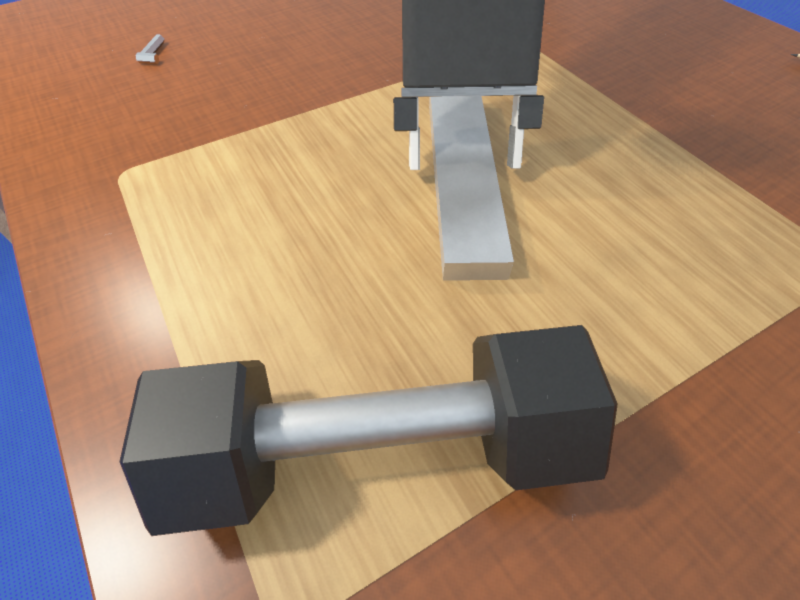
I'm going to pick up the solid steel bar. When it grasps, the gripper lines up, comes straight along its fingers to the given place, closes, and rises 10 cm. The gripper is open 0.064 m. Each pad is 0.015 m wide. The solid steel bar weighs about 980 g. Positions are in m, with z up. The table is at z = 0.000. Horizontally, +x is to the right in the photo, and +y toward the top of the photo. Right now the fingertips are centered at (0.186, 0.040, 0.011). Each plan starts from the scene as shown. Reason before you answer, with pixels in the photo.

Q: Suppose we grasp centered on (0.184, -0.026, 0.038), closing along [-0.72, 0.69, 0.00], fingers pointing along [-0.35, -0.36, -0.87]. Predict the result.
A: Open fingertips: (434, 178) and (520, 230)
Their height above the table: 0.038 m
Way in: clear.
Between the pads: nothing. They close 0.020 m short of it.
Answer: The fingers miss it, and close on air.

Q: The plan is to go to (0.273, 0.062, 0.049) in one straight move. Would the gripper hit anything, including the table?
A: Path of the gripper's tip: (464, 167) to (596, 99)
Height above the table: 0.011 m to 0.049 m
After 0.013 m, a finger hits the solid steel bar at (436, 159).
Answer: Yes
